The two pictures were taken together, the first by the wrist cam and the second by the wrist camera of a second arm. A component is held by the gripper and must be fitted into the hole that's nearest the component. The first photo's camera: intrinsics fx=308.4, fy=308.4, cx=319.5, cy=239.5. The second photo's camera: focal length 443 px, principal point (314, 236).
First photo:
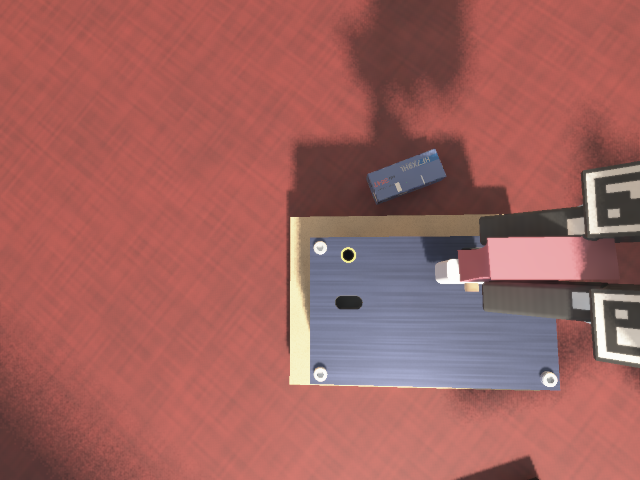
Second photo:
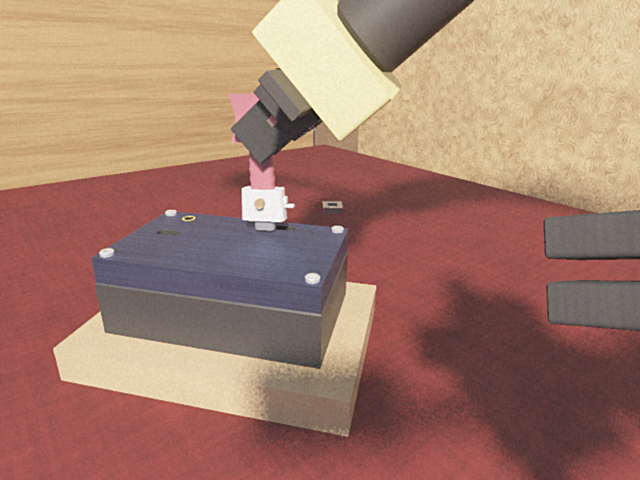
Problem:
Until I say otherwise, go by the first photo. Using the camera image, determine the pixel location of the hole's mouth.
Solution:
(473, 254)
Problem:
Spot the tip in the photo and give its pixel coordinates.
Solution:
(458, 273)
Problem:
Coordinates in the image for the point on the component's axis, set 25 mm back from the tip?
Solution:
(477, 270)
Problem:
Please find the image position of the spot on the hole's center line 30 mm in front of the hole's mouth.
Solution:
(504, 252)
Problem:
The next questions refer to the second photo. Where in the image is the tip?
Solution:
(265, 228)
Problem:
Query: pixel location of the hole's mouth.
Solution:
(283, 228)
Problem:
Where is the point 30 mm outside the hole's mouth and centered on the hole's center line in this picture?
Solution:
(283, 179)
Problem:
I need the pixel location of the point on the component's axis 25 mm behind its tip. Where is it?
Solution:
(263, 187)
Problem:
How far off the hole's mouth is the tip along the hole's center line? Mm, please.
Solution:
2.1 mm
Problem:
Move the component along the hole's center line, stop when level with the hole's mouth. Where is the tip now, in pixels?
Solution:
(265, 232)
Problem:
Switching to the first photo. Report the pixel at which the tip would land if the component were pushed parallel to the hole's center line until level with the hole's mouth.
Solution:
(456, 273)
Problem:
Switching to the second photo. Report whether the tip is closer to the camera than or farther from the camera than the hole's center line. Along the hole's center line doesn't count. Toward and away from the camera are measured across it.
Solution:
closer
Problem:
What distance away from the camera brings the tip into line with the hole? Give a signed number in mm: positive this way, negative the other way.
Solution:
+6.2
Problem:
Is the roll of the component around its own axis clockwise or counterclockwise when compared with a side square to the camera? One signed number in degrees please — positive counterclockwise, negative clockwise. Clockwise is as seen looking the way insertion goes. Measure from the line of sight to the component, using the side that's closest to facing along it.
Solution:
-20
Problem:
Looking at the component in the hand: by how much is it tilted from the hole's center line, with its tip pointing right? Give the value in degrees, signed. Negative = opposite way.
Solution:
+1
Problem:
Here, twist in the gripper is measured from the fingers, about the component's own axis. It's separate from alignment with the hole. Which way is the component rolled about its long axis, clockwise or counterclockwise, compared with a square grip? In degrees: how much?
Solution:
0°
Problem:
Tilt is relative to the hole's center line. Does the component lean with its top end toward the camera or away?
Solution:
away
